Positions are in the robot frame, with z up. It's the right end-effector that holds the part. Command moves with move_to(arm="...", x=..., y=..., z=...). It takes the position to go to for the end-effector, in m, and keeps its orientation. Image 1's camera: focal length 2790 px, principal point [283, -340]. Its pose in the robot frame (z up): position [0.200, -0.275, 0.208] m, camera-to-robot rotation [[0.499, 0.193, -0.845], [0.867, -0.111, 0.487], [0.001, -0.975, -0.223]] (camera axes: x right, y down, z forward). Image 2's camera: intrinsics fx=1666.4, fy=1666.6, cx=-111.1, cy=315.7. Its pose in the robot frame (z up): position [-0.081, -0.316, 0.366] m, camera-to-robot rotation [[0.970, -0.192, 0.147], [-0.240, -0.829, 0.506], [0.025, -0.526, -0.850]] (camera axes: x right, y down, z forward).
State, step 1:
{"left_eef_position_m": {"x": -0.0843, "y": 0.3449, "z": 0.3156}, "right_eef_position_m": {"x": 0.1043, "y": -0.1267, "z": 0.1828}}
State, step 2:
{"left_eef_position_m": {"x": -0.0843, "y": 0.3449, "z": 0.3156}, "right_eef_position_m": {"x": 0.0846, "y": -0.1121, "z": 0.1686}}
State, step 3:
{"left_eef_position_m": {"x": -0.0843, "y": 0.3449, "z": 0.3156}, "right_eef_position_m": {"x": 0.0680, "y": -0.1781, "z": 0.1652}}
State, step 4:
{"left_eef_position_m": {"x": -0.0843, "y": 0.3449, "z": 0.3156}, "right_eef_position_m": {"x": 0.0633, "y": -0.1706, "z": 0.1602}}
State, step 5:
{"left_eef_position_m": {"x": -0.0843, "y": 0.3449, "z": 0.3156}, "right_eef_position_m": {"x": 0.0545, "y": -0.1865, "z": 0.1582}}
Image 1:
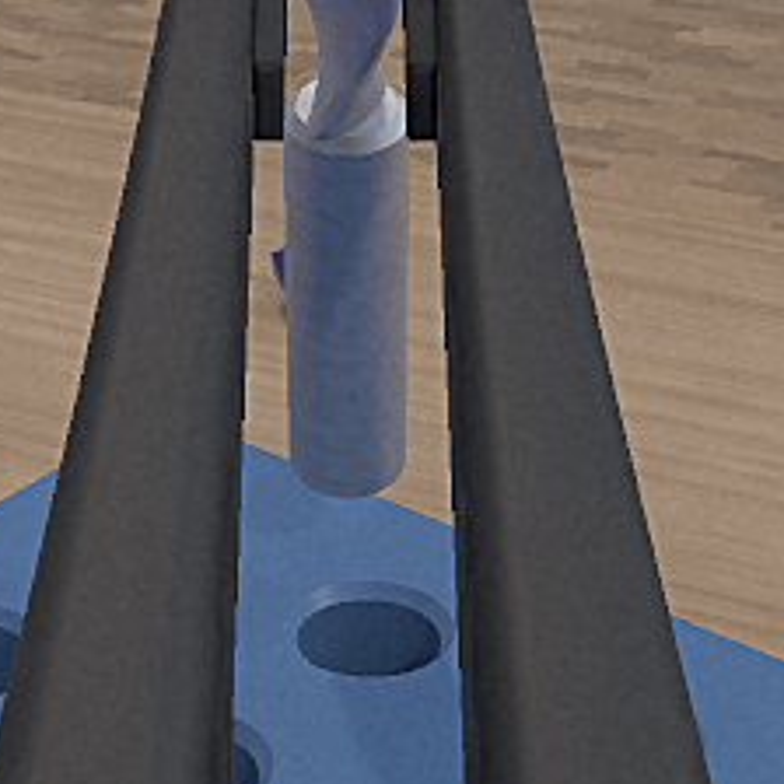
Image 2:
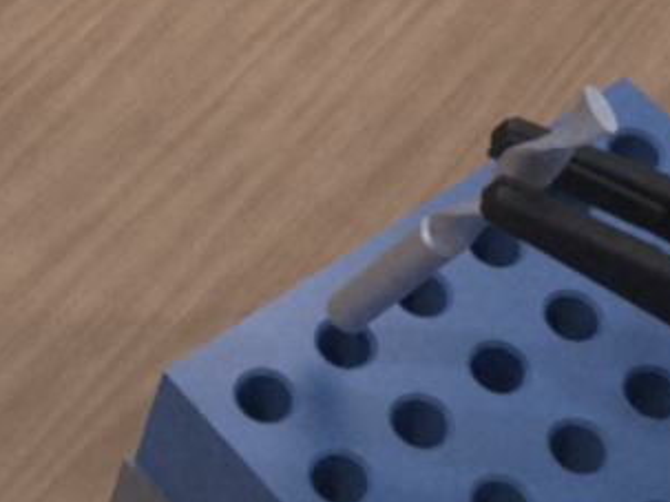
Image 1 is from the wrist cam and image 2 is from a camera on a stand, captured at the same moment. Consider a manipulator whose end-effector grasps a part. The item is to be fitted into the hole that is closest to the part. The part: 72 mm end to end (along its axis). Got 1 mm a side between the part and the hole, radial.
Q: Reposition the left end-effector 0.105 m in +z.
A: move_to(arm="left", x=-0.0843, y=0.3449, z=0.4206)
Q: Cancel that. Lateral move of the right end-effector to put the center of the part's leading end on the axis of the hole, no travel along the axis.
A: move_to(arm="right", x=0.0579, y=-0.1867, z=0.1582)
